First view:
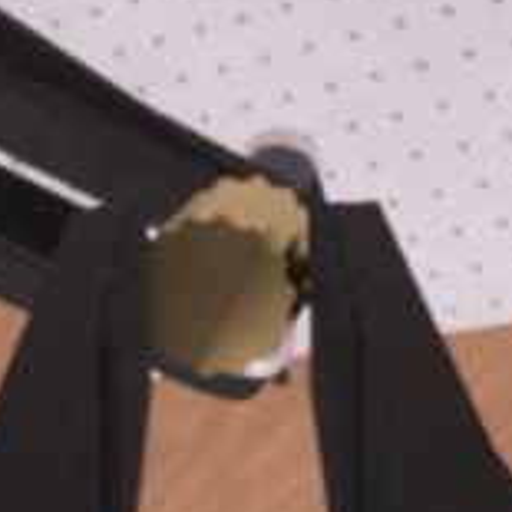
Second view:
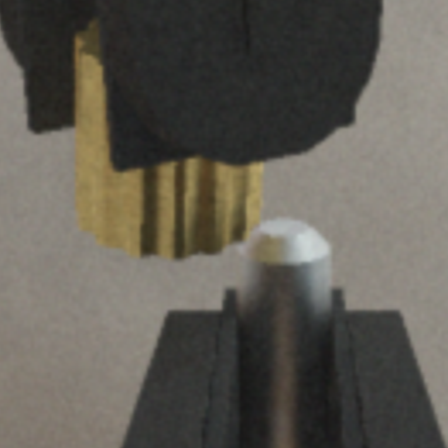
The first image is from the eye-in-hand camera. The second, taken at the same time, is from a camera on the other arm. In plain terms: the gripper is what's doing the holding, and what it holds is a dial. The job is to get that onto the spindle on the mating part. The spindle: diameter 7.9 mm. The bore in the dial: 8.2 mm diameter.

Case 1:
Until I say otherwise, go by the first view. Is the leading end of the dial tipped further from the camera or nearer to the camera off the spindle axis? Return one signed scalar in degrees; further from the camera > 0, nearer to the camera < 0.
0.4
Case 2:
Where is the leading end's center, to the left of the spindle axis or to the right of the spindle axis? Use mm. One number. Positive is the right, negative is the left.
-2
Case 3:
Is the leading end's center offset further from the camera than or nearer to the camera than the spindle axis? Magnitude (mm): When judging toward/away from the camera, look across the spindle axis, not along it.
Nearer, 11 mm
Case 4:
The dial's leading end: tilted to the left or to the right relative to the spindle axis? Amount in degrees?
Right, 9.2°
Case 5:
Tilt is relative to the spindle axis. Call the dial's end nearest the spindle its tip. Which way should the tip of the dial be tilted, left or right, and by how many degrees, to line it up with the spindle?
Left, 9.2 degrees
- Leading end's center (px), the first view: (249, 250)
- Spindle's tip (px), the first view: (255, 346)
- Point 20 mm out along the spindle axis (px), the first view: (243, 428)
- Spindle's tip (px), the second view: (283, 227)
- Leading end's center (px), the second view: (168, 214)
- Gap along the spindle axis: 3 mm
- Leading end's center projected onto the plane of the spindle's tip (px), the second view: (168, 251)
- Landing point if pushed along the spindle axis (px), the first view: (251, 241)
